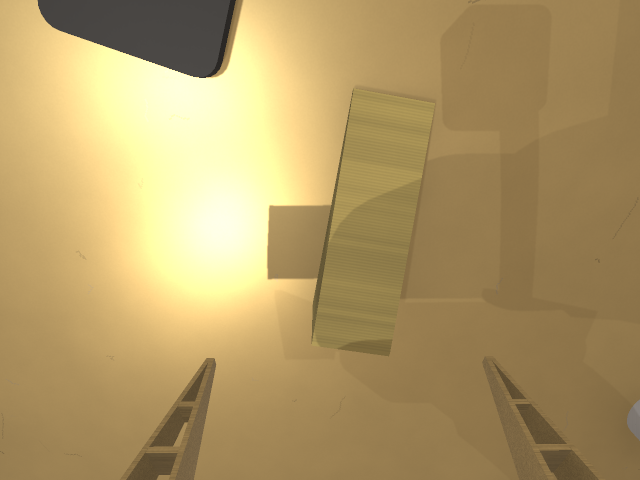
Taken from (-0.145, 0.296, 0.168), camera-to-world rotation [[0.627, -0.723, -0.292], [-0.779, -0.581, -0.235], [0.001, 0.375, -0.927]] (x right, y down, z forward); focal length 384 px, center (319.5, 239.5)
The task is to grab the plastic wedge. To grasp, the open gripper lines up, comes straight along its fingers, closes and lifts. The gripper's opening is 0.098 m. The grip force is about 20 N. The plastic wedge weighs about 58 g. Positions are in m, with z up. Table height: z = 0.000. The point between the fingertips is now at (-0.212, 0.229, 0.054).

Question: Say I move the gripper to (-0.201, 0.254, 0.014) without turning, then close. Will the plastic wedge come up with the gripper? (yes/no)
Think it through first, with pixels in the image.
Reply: Open fingertips: (203, 257) and (426, 255)
Their height above the table: 0.014 m
Way in: clear.
The fingers overlap it by 0.013 m from their tips.
Width at the pads: 0.035 m
Once gripped, the pads press on it about 10° from head-on.
Weight: about 58 g
Center of mass: (363, 251)
The pads can hold that.
Answer: yes

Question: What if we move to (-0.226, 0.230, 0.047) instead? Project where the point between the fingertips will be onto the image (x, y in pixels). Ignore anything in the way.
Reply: (321, 371)

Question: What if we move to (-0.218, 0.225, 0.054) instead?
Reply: (347, 377)

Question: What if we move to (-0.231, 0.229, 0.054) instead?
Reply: (316, 392)

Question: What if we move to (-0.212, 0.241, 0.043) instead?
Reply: (323, 326)
